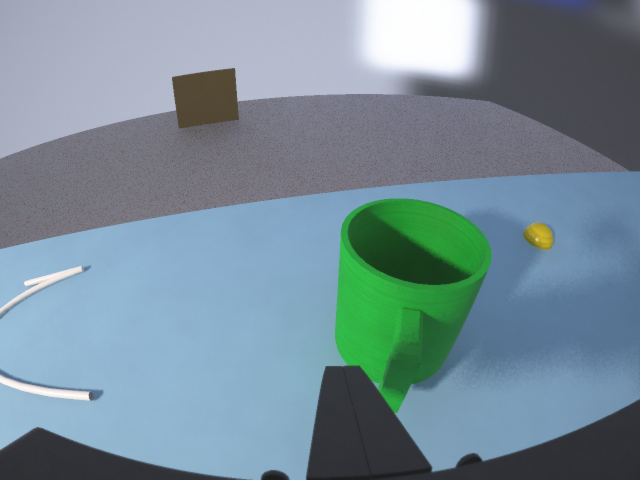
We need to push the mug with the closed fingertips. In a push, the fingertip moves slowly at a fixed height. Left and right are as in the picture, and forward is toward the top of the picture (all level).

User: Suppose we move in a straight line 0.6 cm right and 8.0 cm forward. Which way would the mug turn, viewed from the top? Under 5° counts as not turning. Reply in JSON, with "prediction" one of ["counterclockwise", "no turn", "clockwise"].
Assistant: {"prediction": "clockwise"}

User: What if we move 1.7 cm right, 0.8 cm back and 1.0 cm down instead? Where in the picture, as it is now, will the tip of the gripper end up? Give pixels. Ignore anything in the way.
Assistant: [382, 411]

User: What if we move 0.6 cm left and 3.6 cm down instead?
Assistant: [324, 419]
